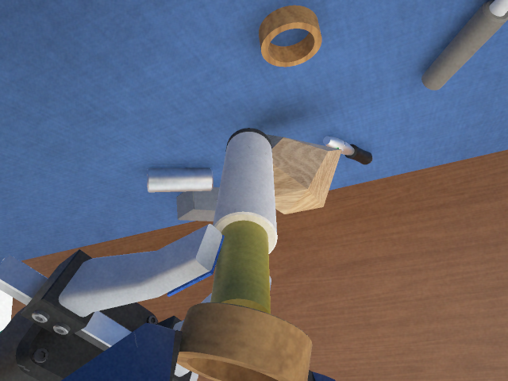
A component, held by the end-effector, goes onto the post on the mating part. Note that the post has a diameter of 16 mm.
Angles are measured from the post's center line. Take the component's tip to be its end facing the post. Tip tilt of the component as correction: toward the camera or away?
As correction, the tip should be tilted 18° away from the camera.
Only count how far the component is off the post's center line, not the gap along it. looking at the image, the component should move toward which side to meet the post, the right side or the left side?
the left side
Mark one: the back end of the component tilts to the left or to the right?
left
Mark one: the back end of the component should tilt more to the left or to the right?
right
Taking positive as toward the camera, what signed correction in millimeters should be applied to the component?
-5.6 mm
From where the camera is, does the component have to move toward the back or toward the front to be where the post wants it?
back
